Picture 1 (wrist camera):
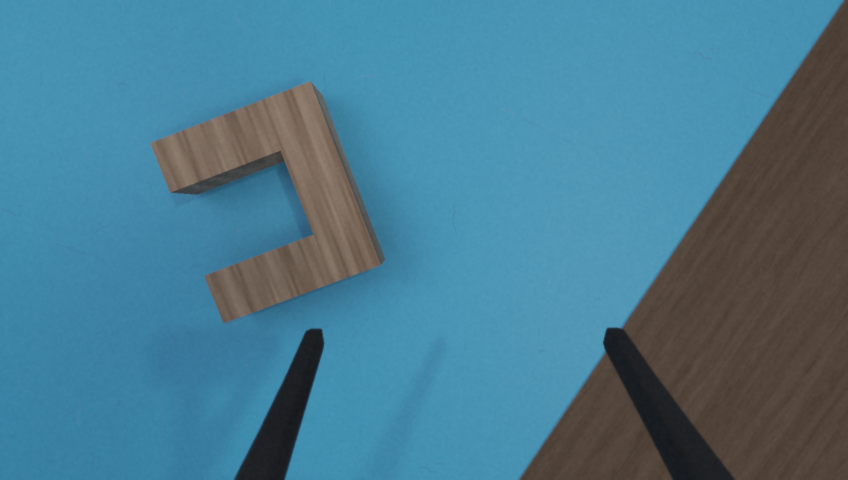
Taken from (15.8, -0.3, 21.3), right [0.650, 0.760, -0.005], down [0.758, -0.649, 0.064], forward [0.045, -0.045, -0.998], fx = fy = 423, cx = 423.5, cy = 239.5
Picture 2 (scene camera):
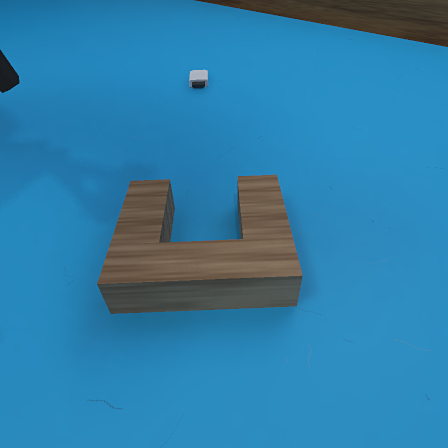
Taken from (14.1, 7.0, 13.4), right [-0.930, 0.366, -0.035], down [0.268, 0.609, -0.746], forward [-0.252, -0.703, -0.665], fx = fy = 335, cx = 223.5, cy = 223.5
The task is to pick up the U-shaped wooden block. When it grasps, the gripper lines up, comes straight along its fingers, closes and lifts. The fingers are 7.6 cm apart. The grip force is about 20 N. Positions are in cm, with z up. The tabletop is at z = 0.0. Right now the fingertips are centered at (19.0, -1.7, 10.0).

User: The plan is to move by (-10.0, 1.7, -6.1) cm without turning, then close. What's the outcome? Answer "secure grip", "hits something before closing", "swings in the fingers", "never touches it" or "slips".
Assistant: never touches it
